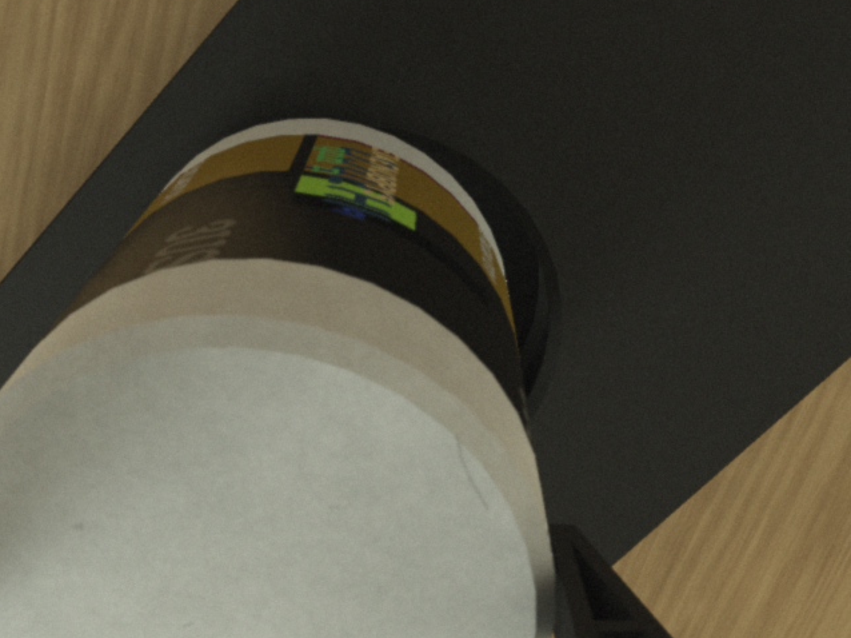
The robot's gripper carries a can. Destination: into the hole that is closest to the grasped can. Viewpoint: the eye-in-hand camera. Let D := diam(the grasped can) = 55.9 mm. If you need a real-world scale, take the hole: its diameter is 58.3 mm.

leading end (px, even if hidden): (323, 305)
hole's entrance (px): (367, 326)
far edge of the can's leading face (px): (295, 456)
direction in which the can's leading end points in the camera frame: [-0.07, -0.45, 0.89]
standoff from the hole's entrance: 6.5 mm
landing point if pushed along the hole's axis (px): (327, 291)
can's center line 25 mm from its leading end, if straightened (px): (308, 364)
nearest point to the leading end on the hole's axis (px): (365, 340)
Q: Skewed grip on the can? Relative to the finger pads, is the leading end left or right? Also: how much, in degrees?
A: 0°
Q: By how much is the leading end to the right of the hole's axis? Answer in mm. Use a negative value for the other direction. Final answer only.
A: -7.2
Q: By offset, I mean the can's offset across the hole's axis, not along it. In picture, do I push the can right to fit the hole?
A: Yes
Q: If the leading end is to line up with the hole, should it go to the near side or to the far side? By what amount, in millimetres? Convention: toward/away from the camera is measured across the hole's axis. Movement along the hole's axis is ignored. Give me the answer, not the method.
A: 4.2 mm to the far side
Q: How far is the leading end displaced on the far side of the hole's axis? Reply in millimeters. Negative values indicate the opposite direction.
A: -4.2
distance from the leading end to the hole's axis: 8.3 mm
